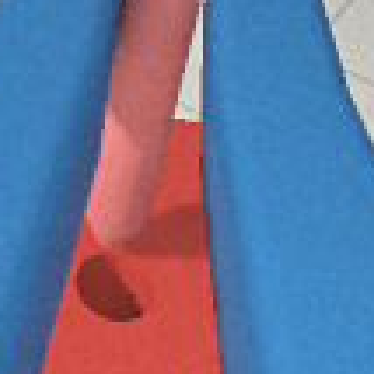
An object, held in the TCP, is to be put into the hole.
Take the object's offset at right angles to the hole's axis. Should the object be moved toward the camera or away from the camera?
toward the camera
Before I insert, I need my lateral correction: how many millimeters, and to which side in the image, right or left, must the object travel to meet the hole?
1.6 mm, right
